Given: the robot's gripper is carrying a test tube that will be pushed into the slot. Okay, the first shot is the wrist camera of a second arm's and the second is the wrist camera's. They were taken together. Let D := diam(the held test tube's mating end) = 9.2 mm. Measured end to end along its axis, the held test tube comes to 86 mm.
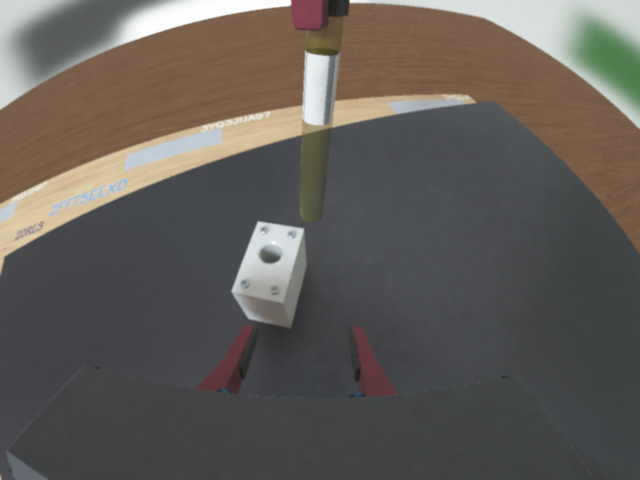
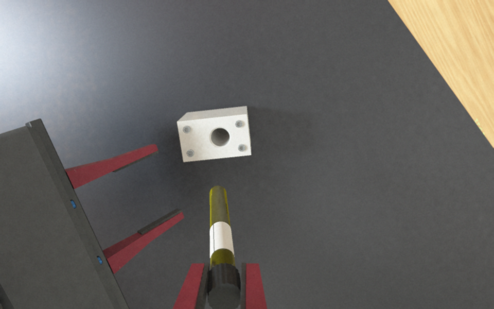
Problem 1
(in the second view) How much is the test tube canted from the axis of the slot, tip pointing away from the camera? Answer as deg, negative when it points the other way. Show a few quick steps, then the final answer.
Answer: If it were straight, the test tube would be seen about 22° from end-on
It's seen about 23° from end-on
Its rear end leans 23 - 22 = 1° further from the camera, so its tip points nearer to the camera
=> -1
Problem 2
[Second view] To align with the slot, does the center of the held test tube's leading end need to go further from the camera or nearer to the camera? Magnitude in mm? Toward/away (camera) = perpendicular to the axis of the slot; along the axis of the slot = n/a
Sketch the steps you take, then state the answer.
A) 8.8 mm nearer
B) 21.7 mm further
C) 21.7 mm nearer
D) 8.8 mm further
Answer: The second view: tip at [217, 192], slot at [220, 137]
The first view: tip at [311, 214], slot at [270, 252]
Let g be the gap along the axis, d the offset away from the second view's camera, and s the offset to the right in the second view
s ≈ 7.0 mm
In the second view it looks 29.2 mm out along the axis: 0.23 g + 0.97 d - 0.07 s = 29.2
In the first view it looks 10.5 mm out along the axis: 0.55 g - 0.64 d + 0.53 s = 10.5
Solving: g = 37.6 mm, d = 21.7 mm
=> C
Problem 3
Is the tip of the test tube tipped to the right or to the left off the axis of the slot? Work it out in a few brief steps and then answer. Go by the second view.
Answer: Tip at [217, 192]
50 mm back along its center line: [221, 239]
If it were straight, that would be at [208, 235]
The difference has a component of 13.1 px to the right
At about 2.38 px/mm, that's 13.1 / 2.38 = 5.5 mm
Its rear end leans asin(5.5 / 50) = 6° that way, so its tip points to the left
=> Left
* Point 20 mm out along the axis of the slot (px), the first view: [264, 229]
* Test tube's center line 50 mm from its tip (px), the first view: [319, 96]
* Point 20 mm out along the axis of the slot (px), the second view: [217, 144]
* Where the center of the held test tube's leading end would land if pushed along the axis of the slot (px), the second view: [222, 171]
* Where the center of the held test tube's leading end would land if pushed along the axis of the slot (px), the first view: [313, 262]
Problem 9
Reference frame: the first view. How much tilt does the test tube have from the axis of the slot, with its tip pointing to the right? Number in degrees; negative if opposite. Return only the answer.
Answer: -5
